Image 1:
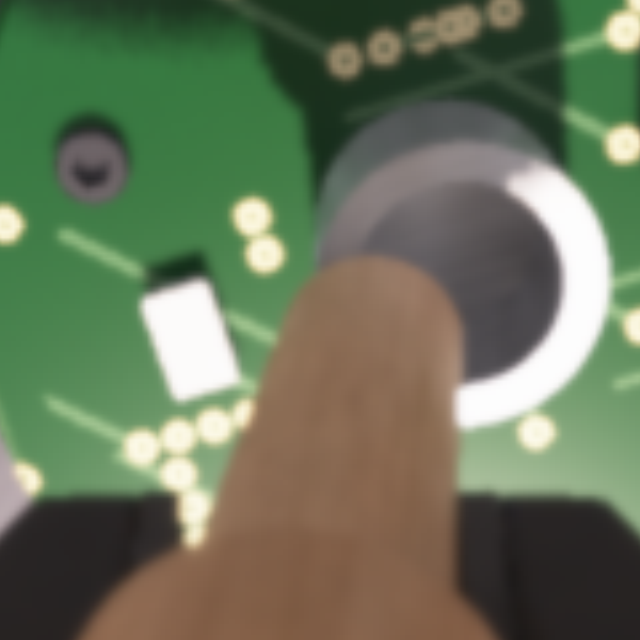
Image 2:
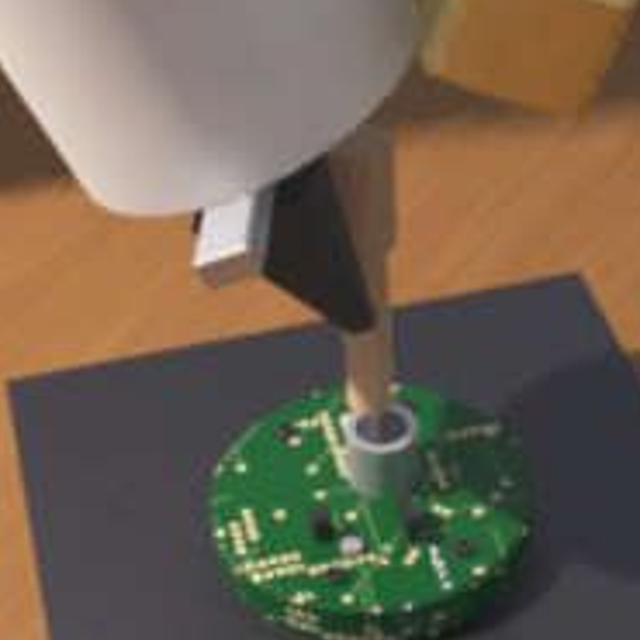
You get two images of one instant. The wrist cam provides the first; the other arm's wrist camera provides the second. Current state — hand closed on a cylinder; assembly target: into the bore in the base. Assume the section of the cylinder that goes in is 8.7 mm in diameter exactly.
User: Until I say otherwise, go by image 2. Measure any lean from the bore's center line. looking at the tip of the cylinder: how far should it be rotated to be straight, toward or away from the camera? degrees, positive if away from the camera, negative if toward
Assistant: +5°

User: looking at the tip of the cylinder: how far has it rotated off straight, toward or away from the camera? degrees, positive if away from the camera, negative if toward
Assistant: -5°

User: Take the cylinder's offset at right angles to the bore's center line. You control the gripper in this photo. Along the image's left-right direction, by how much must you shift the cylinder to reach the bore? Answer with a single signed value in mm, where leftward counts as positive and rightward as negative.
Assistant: -1.8 mm

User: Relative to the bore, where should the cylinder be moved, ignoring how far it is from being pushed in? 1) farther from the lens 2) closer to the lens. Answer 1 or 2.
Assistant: 2
